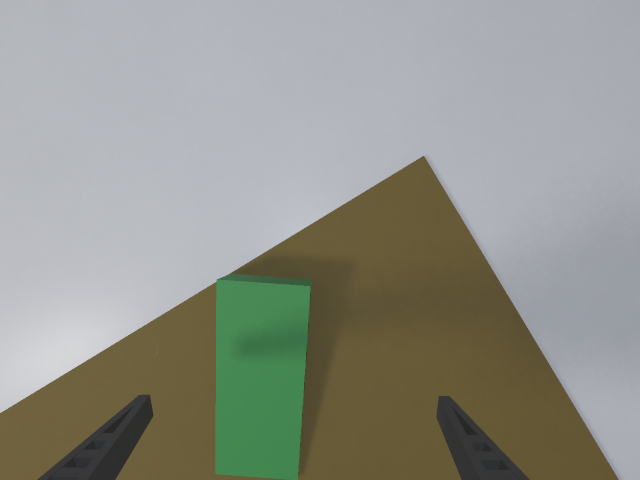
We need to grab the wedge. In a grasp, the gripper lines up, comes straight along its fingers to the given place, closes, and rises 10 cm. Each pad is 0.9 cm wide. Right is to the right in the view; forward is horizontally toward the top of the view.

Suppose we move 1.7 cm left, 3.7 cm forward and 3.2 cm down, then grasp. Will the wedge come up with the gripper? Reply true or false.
true
